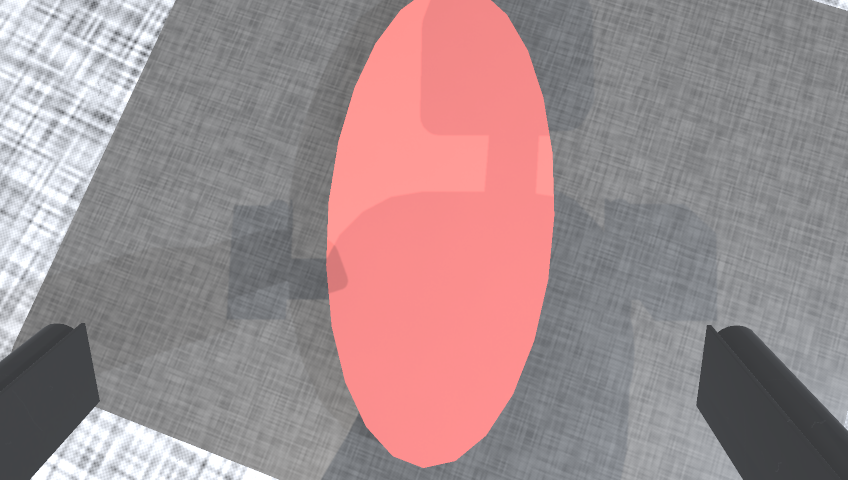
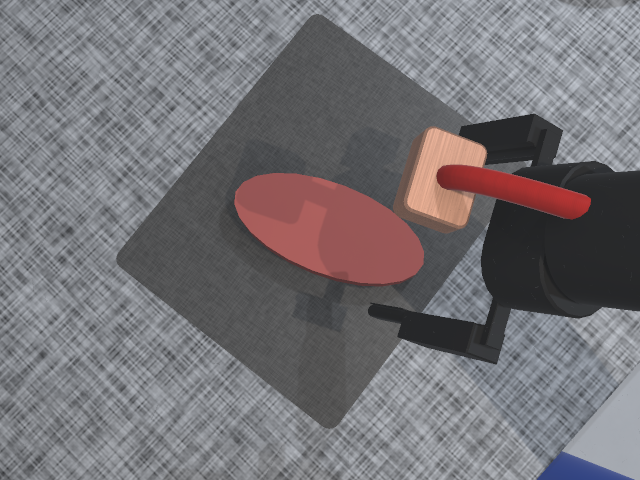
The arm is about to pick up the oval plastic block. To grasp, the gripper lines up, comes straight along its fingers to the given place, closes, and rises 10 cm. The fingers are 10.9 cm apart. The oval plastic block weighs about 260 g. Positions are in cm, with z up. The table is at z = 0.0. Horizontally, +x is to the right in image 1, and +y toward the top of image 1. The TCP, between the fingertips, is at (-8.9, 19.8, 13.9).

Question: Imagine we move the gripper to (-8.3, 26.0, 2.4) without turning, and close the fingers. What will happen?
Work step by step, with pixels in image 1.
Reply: Open fingertips: (287, 196) and (588, 195)
Their height above the table: 2.4 cm
Way in: clear.
The fingers overlap it by 0.6 cm from their tips.
Width at the pads: 8.0 cm
Once gripped, the pads press on it head-on.
Weight: about 260 g
Center of mass: (440, 216)
The pads can hold that.
Answer: It's held firmly, and lifts cleanly.
